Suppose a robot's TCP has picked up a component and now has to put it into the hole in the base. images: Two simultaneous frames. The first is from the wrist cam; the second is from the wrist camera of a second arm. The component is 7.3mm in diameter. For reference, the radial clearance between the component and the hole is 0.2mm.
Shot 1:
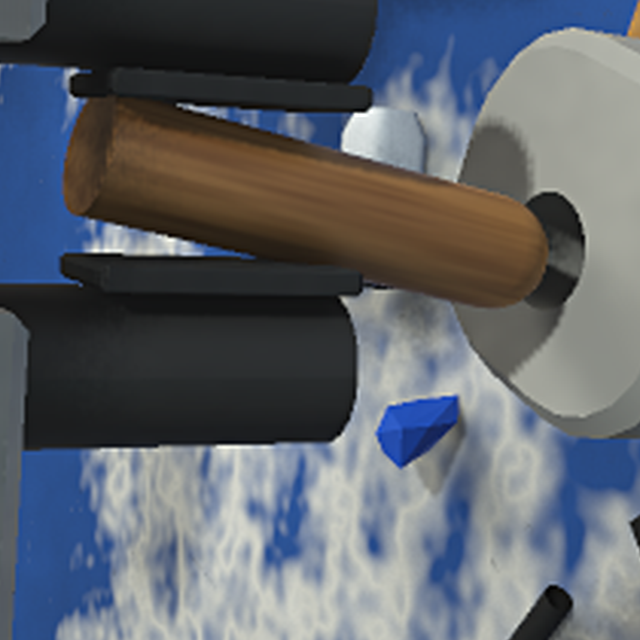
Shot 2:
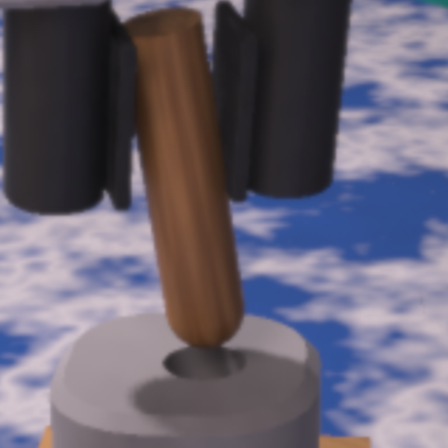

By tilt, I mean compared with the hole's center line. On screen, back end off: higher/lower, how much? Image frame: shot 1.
Higher, 8°
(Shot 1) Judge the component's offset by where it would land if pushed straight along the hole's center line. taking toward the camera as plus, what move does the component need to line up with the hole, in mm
-0.7 mm
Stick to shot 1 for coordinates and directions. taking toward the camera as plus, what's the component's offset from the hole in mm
+0.7 mm
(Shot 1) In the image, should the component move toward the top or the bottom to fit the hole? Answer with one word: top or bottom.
top
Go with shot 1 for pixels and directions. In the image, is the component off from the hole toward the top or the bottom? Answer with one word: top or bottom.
bottom
